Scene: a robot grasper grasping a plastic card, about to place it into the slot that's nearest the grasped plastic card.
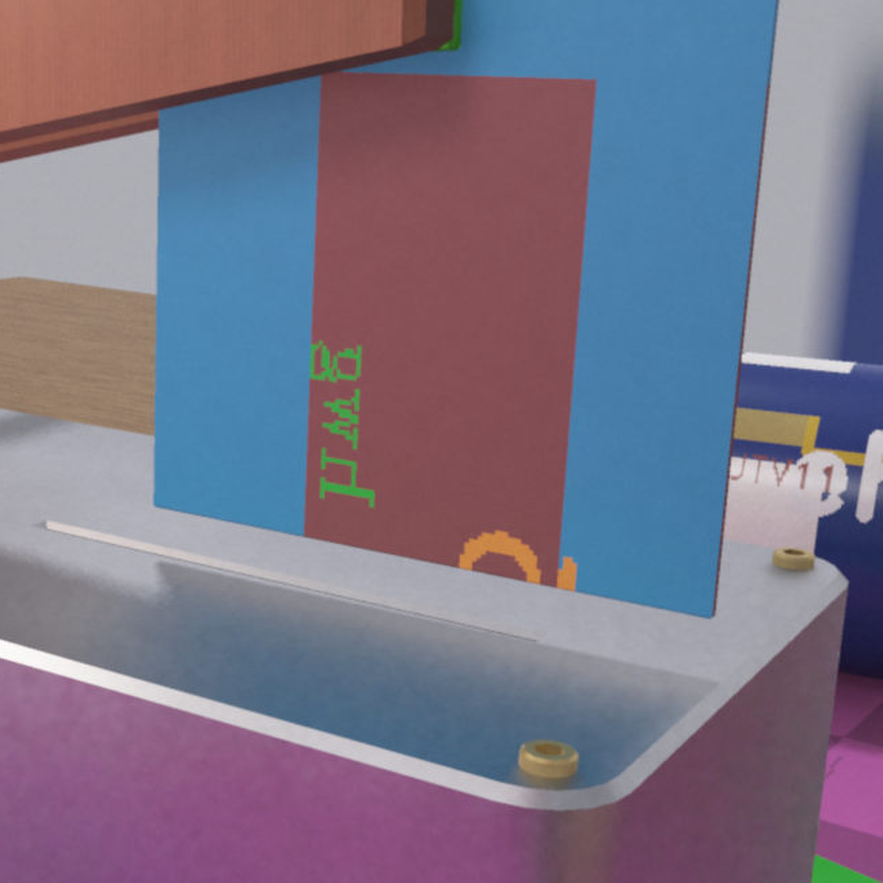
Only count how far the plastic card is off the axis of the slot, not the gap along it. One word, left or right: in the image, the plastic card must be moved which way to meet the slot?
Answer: left
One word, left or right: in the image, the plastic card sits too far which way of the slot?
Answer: right
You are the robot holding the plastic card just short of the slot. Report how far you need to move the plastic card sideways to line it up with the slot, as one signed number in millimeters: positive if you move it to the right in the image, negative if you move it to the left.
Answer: -12.8 mm
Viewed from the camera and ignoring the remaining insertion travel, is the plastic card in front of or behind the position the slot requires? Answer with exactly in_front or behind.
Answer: in_front
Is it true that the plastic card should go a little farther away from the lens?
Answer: Yes
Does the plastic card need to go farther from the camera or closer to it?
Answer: Farther from the camera, by 7.1 mm.
